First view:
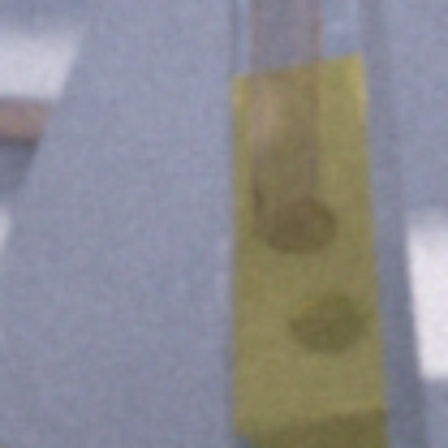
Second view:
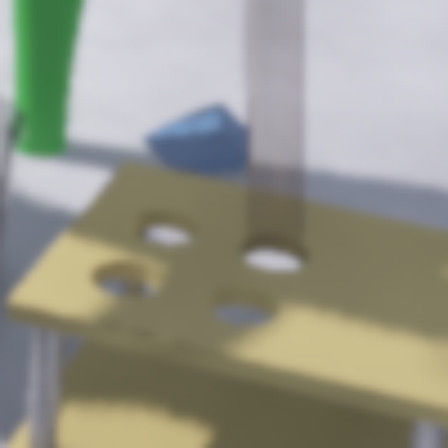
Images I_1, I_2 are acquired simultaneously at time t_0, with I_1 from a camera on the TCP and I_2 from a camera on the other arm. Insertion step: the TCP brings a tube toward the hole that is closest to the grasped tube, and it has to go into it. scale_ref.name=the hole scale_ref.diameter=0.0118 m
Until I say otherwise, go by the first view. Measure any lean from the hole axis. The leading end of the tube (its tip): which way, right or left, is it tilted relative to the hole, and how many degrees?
Left, 4°
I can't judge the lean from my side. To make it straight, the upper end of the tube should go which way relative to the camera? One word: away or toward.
away
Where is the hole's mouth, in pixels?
(301, 226)
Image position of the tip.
(284, 226)
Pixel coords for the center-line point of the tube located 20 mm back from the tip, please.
(284, 148)
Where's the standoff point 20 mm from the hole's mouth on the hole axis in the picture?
(292, 141)
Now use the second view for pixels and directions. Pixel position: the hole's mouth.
(274, 251)
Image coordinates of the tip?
(275, 233)
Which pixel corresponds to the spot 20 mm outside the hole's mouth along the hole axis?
(287, 143)
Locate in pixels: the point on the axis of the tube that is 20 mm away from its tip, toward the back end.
(275, 126)
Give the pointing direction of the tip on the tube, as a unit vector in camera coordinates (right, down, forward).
[0.03, 0.92, 0.39]
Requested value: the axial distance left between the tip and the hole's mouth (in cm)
0.19
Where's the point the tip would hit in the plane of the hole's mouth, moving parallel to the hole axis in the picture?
(274, 243)
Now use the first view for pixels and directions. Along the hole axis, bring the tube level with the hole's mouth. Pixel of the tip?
(284, 233)
